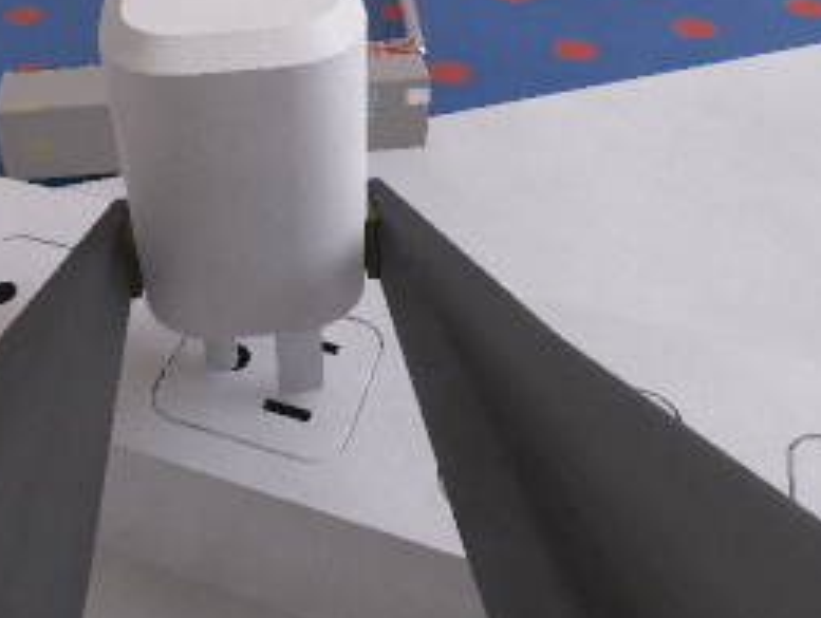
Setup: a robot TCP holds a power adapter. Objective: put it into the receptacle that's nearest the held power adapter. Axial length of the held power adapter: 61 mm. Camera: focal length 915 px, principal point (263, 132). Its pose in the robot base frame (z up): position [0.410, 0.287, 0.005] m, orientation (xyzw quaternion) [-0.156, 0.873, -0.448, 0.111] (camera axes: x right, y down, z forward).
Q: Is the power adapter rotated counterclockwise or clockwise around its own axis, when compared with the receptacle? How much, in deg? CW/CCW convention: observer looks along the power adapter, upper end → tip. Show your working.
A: Across its tip, its midline runs from (206, 362) to (317, 353)
Matched to the receptacle, that would run from (211, 344) to (314, 372)
So it's rolled about 25° counterclockwise
Answer: counterclockwise, 25°
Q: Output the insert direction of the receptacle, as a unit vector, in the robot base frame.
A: [0.00, 0.00, -1.00]
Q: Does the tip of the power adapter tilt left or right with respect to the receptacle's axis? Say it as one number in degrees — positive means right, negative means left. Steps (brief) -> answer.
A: Tip at (262, 357)
50 mm back along its center line: (236, 66)
If it were straight, that would be at (238, 66)
The difference has a component of 2.5 px left
At about 8.63 px/mm, that's 2.5 / 8.63 = 0.3 mm
Its upper end leans asin(0.3 / 50) = 0° that way
Answer: 0
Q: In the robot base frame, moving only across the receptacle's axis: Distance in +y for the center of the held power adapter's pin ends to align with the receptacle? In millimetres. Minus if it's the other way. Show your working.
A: Move right ≈ 0.9 mm, along [-0.91, -0.42, 0.00]
Move away from the camera ≈ -0.9 mm, along [0.42, -0.91, 0.00]
y: 0.9 × -0.42 + -0.9 × -0.91 = 0.4 mm
Answer: 0.4
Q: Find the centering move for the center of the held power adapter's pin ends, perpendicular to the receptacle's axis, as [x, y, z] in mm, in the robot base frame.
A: [-1.2, 0.4, 0.0]
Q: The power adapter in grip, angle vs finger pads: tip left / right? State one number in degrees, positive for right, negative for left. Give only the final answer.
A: 0
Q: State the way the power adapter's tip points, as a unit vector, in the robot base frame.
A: [0.00, 0.00, -1.00]
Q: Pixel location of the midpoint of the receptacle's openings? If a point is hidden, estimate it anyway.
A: (269, 367)
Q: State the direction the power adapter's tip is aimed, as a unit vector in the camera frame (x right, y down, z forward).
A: [0.06, 0.82, 0.57]
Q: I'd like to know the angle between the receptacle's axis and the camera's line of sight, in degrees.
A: 41°
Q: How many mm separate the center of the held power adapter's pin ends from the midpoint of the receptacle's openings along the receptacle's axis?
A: 1.1 mm
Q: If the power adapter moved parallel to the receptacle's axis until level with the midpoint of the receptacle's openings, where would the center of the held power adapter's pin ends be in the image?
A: (262, 363)
